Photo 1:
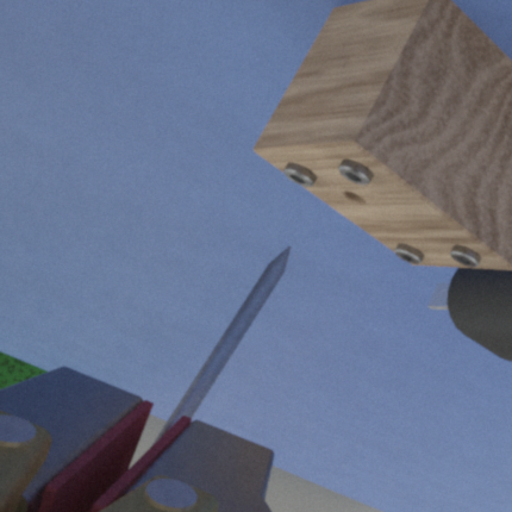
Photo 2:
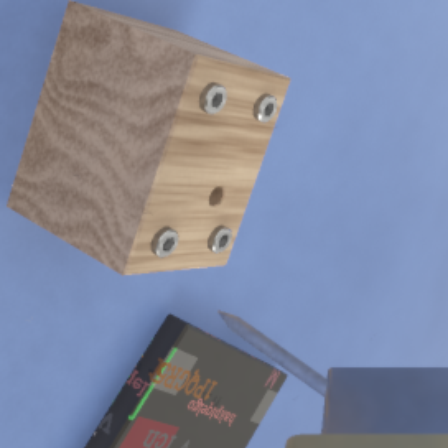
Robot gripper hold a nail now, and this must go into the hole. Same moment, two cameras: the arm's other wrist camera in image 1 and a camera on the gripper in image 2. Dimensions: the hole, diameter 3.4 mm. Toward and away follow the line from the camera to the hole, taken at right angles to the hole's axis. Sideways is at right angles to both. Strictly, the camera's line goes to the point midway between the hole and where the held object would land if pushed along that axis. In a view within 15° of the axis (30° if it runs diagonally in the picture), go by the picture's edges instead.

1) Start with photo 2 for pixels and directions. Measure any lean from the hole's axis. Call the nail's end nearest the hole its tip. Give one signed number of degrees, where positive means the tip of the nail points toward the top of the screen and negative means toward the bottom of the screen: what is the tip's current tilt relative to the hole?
5
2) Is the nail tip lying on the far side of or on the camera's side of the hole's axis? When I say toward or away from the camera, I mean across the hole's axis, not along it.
camera's side
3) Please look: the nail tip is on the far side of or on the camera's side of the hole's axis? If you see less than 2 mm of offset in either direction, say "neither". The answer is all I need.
camera's side
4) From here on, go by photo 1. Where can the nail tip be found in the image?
[290, 246]
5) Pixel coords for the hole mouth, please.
[354, 197]
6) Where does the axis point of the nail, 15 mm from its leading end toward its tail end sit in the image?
[223, 351]
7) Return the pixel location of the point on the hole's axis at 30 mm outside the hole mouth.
[255, 388]
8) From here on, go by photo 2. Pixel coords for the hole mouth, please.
[217, 196]
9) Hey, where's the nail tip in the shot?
[218, 311]
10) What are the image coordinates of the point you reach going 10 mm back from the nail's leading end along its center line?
[270, 348]
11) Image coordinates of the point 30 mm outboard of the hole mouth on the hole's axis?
[372, 275]
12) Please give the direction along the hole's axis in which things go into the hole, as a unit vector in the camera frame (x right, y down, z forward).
[-0.83, -0.38, 0.40]
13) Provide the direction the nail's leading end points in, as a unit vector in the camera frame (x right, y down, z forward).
[-0.80, -0.46, 0.39]
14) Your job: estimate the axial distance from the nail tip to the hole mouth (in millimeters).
15
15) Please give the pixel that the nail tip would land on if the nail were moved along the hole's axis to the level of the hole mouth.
[144, 268]
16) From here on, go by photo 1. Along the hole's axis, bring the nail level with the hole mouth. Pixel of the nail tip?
[341, 149]
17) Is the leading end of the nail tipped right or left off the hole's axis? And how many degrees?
4° right
